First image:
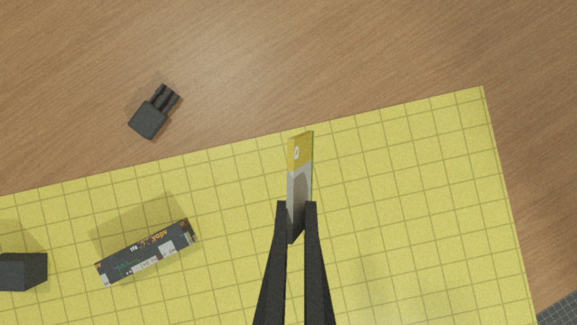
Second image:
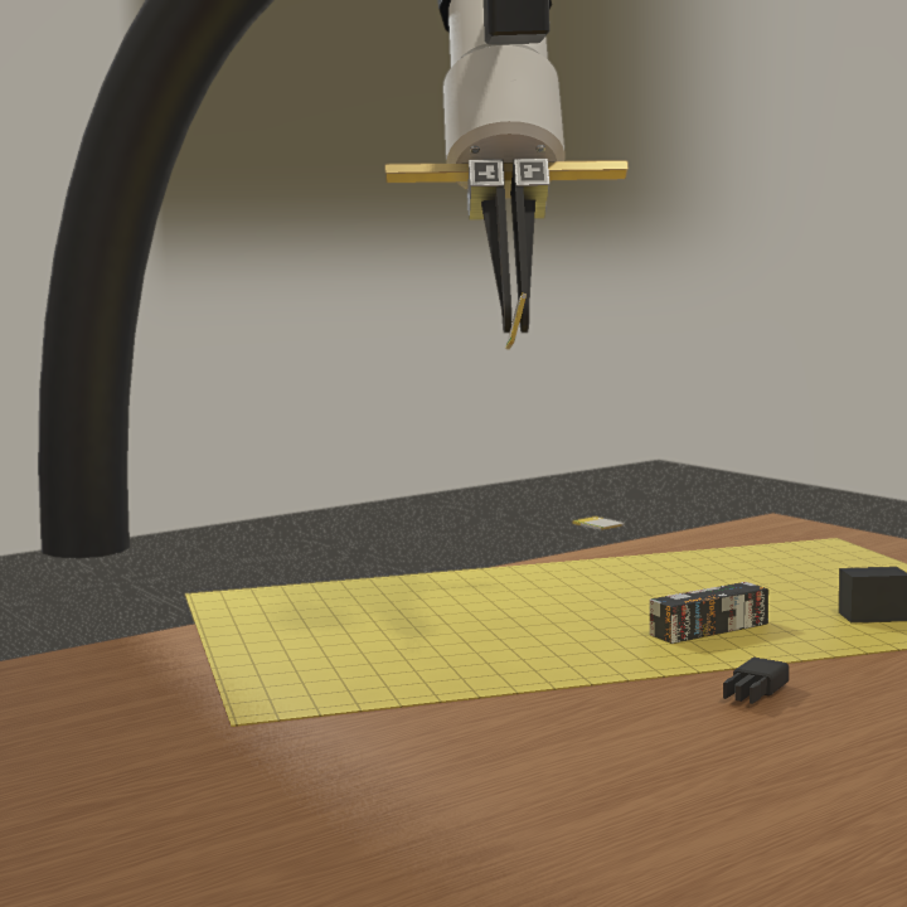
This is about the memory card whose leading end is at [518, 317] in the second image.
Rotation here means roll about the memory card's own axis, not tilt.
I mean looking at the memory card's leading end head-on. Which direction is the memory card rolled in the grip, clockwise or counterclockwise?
Clockwise
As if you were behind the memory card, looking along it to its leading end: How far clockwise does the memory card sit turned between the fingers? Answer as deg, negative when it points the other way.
-16
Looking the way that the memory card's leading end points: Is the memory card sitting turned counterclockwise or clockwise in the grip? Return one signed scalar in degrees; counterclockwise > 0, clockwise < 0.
16
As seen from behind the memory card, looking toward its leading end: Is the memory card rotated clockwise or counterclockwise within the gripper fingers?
Counterclockwise
